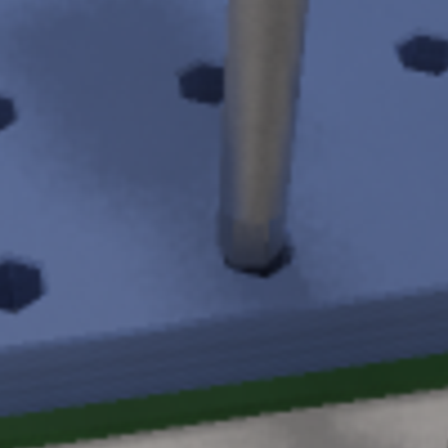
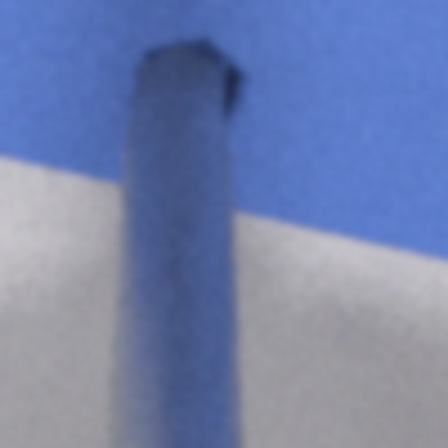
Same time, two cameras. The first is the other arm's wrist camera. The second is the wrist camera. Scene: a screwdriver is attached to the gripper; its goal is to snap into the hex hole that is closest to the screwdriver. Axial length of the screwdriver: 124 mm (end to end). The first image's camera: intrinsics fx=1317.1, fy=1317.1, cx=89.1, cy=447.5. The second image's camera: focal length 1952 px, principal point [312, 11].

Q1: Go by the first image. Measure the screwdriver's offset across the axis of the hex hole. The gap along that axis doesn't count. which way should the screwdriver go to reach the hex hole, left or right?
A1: right
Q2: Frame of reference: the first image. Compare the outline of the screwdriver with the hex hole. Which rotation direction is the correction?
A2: Clockwise
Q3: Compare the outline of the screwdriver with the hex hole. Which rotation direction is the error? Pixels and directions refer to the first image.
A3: Counterclockwise
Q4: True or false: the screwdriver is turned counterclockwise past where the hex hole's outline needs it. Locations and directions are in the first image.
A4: True
